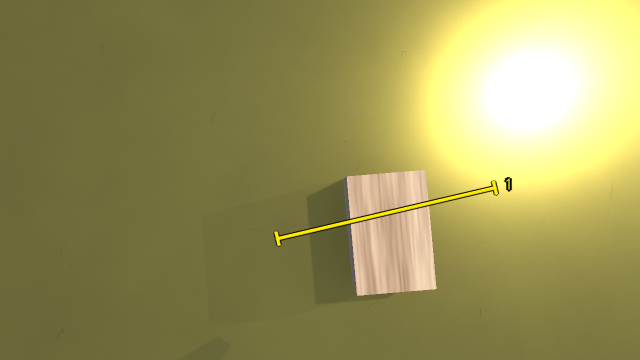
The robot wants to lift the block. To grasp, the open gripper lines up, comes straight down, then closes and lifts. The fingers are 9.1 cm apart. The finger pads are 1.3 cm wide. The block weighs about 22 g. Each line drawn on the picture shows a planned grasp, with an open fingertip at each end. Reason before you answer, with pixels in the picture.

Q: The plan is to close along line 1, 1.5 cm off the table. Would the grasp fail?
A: Open fingertips: (277, 238) and (494, 187)
Way in: clear.
The fingers overlap it by 1.2 cm from their tips.
Width at the pads: 3.1 cm
Once gripped, the pads press on it about 10° from head-on.
Weight: about 22 g
Center of mass: (386, 229), 0.7 cm horizontally from the middle of where it's gripped
The pads can hold that.
Answer: No.
